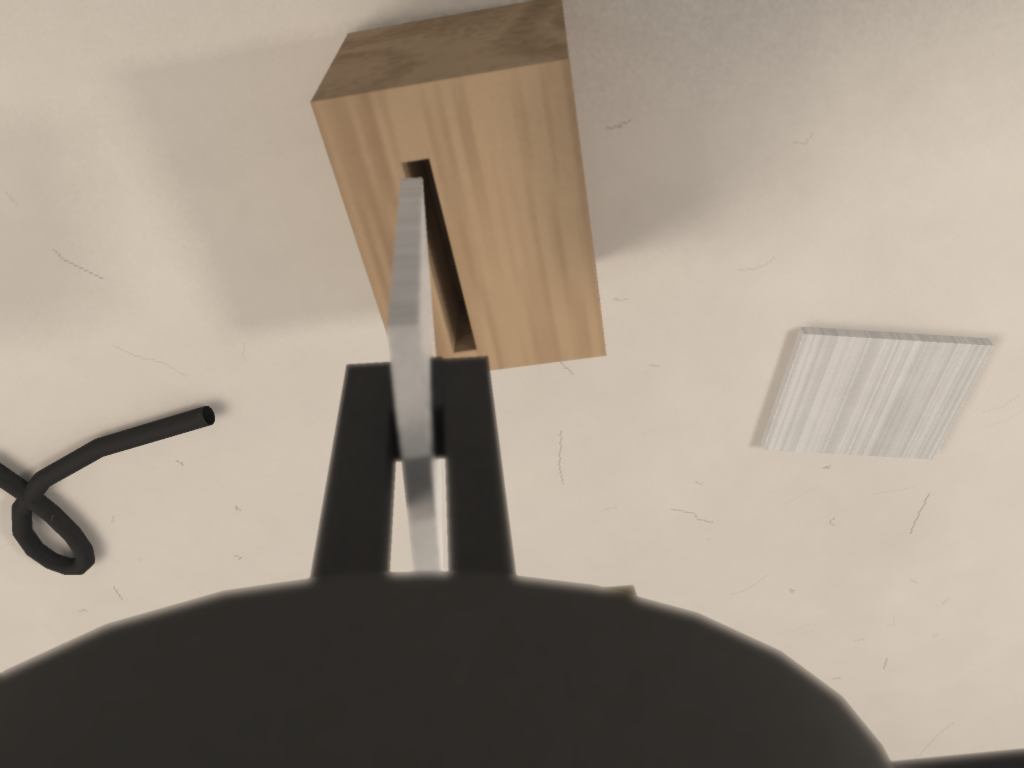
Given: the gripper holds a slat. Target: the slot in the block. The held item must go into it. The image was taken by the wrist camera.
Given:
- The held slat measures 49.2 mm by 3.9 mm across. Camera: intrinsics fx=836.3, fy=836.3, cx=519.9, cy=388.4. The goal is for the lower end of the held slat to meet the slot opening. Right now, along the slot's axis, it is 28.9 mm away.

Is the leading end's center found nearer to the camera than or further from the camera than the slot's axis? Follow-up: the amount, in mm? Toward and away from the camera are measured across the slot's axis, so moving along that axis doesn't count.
Nearer, 8.6 mm
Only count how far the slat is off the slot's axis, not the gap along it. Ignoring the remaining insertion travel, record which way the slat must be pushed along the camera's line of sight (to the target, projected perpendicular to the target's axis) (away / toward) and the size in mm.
Away, 8.6 mm
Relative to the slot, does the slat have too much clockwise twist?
Yes.
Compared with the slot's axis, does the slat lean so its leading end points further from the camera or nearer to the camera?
Further
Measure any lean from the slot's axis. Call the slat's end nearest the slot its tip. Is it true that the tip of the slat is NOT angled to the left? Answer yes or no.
no
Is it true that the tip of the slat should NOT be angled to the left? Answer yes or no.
yes
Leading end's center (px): [421, 300]
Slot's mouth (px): [442, 264]
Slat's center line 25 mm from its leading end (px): [420, 361]
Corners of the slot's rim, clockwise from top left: [402, 163], [429, 158], [476, 350], [453, 353]
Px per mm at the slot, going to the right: 4.3
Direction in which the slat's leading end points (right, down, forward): [-0.09, -0.51, 0.85]
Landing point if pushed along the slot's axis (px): [434, 229]
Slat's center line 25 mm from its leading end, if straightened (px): [407, 378]
